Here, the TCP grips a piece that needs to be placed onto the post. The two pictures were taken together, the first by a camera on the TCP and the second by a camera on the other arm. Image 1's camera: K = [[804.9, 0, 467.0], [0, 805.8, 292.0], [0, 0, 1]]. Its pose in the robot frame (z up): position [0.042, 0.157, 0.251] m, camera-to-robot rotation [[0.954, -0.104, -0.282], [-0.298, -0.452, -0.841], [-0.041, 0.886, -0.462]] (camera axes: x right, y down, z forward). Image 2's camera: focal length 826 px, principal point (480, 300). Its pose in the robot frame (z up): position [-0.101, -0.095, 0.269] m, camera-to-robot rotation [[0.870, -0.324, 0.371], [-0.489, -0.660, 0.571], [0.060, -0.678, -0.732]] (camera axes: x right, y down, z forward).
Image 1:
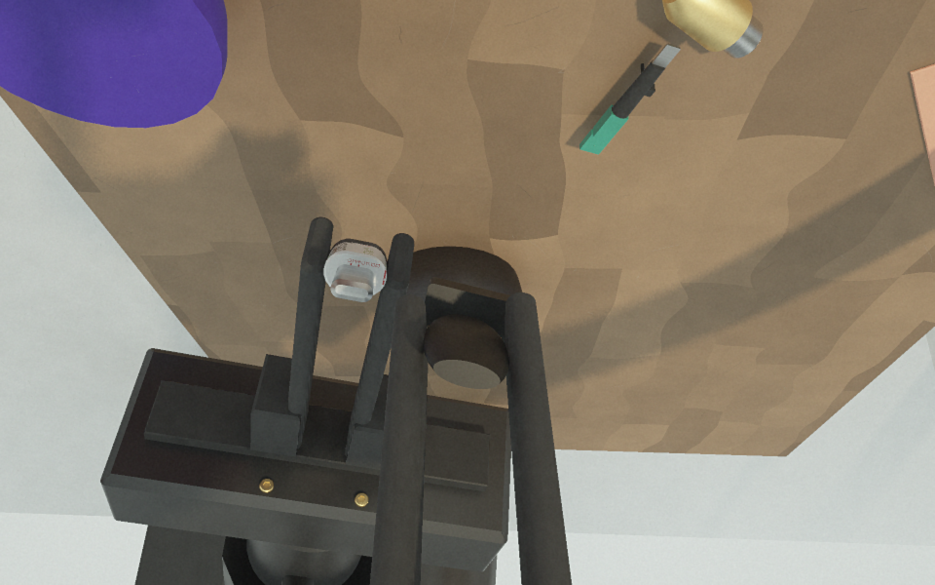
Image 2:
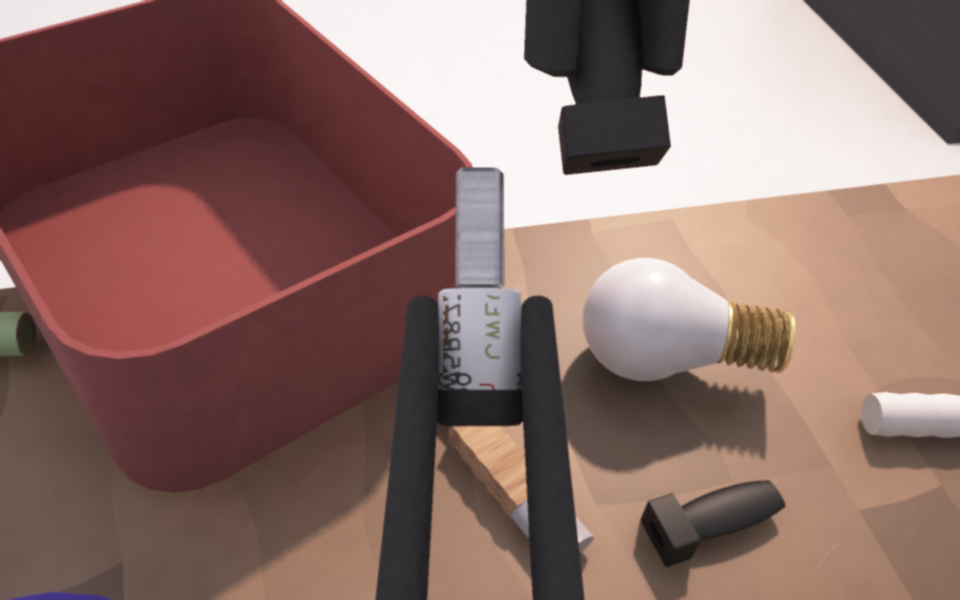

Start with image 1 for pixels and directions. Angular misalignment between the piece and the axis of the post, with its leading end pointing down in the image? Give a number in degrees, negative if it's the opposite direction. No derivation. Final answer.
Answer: 1
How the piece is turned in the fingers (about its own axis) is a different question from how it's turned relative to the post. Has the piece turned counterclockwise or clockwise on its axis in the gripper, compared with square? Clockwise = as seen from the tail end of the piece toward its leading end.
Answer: clockwise
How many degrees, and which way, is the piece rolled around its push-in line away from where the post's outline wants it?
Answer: 2° clockwise.
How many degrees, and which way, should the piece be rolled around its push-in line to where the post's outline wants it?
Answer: 2° counterclockwise.
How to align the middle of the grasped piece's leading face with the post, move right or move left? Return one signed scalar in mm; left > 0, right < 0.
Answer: 25.5
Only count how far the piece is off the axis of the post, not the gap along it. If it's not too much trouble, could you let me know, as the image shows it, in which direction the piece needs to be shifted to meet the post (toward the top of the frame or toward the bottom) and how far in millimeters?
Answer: Toward the top of the frame, 6.0 mm
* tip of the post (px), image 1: (351, 291)
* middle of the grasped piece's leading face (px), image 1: (465, 316)
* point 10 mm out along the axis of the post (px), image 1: (349, 300)
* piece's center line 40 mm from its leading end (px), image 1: (466, 359)
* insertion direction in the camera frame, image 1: [-0.10, -0.18, 0.98]
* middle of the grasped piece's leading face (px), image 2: (615, 162)
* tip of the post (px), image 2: (480, 168)
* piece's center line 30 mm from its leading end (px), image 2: (597, 13)
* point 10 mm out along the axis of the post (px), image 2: (480, 118)
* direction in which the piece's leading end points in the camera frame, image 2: [0.10, 0.99, -0.09]
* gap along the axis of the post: 1.1 mm
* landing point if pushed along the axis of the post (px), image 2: (615, 167)
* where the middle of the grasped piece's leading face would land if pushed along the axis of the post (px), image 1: (465, 315)
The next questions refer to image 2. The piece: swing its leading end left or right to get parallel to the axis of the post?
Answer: left
